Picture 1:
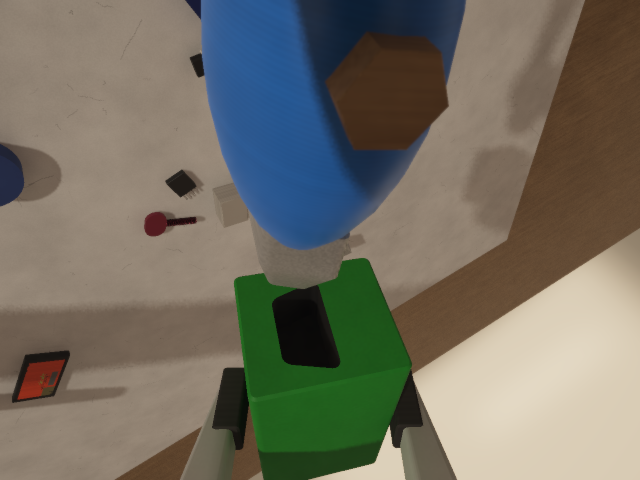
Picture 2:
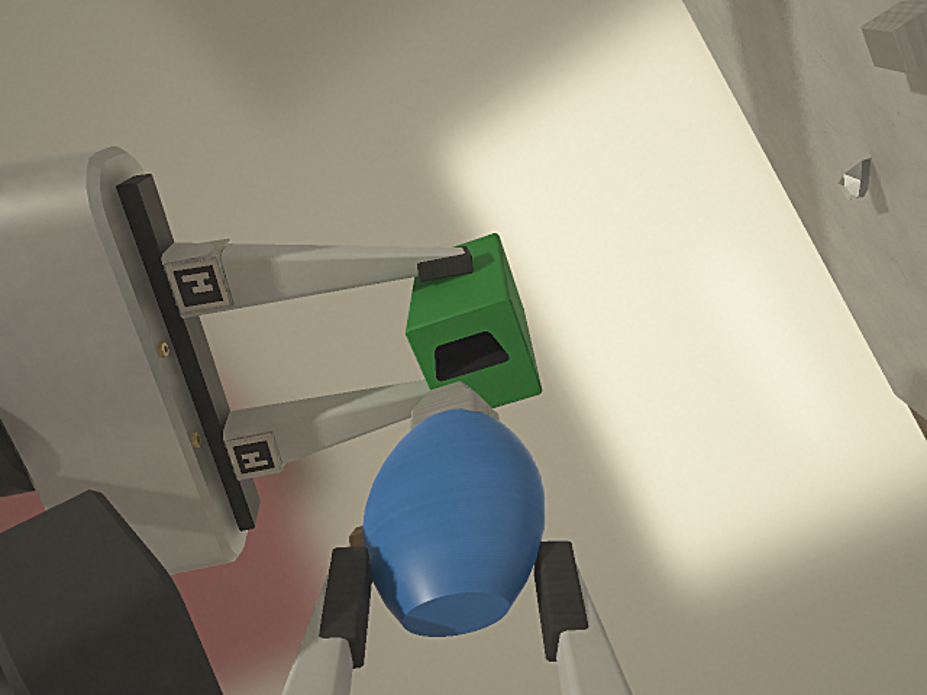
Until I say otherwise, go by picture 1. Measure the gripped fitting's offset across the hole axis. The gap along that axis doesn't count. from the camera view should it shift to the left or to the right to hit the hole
to the right
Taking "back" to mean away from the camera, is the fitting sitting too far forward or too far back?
too far forward
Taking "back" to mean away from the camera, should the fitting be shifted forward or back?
back
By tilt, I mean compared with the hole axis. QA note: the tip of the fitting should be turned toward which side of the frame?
Right
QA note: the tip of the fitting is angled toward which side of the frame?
Left
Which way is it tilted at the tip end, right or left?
left
